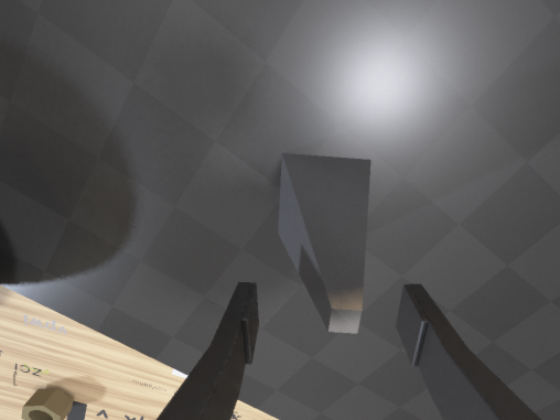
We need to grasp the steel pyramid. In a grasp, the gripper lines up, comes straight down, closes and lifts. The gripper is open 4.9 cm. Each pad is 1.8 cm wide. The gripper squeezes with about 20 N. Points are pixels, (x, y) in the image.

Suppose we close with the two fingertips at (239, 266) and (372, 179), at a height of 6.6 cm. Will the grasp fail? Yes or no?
Yes
